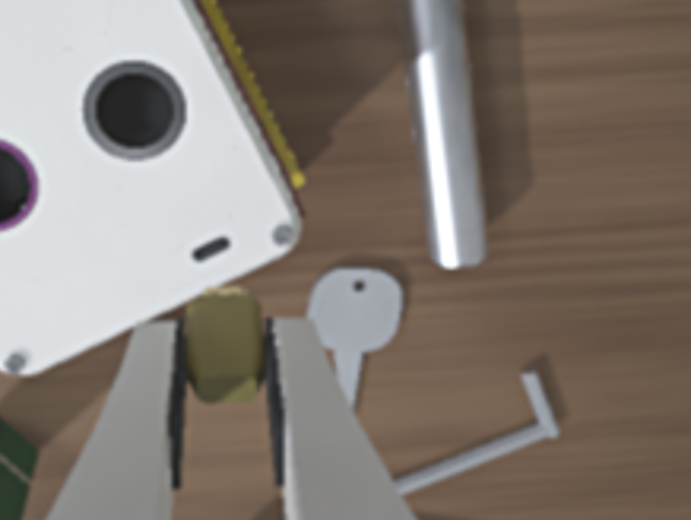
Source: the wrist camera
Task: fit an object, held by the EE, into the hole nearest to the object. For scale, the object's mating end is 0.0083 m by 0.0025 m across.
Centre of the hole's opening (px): (211, 249)
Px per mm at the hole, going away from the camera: 4.1
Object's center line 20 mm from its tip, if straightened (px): (229, 346)
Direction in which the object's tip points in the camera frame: [-0.01, -0.32, 0.95]
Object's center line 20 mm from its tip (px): (225, 351)
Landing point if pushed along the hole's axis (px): (219, 245)
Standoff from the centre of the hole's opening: 0.0221 m
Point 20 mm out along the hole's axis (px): (214, 291)
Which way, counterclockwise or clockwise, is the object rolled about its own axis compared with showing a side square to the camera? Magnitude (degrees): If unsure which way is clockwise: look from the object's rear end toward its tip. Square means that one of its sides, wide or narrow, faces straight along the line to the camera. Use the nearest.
0 degrees
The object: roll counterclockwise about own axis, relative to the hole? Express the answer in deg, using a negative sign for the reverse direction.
-25
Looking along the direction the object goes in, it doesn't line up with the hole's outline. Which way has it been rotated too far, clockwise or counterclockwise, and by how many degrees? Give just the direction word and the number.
clockwise 25
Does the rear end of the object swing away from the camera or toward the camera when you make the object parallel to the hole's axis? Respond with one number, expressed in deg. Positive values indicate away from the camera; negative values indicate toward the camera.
-2
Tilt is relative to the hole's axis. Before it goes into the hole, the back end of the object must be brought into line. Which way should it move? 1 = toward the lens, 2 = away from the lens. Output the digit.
1
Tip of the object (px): (224, 291)
